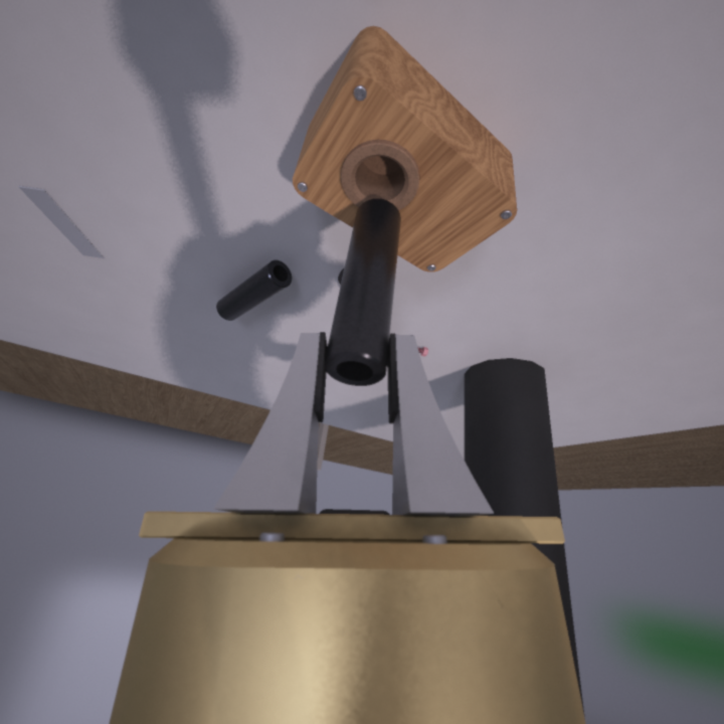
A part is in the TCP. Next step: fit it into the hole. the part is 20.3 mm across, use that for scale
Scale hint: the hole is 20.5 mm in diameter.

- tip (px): (378, 219)
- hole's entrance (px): (379, 182)
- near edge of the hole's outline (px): (382, 159)
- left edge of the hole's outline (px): (354, 178)
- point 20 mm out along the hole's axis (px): (374, 218)
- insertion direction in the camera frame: [0.12, -0.90, 0.43]
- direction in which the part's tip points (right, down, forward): [0.12, -0.83, 0.54]
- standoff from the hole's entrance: 3.7 mm
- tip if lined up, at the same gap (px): (378, 188)
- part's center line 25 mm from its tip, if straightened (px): (371, 263)
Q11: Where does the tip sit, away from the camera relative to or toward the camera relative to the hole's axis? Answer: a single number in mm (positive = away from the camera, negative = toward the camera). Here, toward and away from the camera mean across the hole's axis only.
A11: 15.5
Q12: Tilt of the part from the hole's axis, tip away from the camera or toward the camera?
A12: away
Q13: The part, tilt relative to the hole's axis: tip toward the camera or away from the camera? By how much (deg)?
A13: away, 8°
